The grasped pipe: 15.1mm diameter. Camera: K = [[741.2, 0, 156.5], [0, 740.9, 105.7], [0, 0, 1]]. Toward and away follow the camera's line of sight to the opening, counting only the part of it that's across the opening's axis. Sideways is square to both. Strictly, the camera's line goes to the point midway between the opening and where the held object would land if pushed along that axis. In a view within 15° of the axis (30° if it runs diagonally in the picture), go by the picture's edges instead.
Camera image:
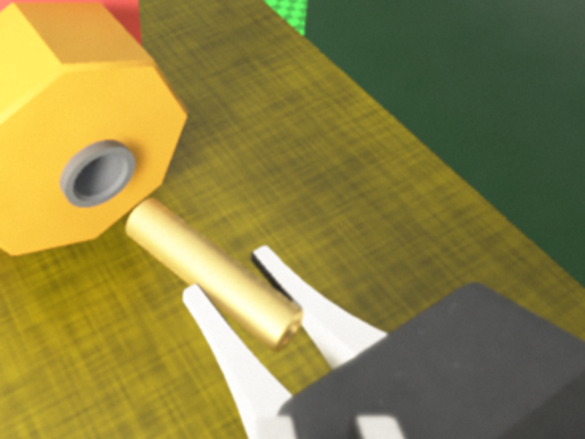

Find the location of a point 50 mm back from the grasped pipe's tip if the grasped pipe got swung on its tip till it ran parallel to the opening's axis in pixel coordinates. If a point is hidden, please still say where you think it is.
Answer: [226, 331]
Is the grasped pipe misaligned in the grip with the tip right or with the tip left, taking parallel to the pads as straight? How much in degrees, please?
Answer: left, 15°
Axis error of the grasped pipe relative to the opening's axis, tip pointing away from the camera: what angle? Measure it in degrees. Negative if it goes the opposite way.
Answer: -6
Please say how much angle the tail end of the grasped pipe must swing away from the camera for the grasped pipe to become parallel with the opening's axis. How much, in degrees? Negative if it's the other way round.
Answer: -6
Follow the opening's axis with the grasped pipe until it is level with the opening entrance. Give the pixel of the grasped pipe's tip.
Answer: [110, 173]
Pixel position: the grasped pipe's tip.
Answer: [142, 217]
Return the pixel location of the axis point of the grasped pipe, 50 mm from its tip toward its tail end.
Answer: [258, 308]
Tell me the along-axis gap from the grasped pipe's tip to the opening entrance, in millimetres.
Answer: 23.0 mm
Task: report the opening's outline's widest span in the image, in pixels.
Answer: 54 px
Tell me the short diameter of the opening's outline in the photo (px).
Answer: 33 px
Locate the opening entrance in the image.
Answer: [100, 178]
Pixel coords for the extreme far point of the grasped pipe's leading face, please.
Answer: [147, 225]
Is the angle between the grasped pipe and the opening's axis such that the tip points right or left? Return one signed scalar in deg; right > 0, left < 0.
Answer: -14
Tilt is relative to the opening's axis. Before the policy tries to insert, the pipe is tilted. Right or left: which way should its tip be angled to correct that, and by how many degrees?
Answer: Right, 14 degrees
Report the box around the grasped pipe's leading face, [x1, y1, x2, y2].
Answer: [126, 198, 157, 235]
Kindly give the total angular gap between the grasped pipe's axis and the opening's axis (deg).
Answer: 15°
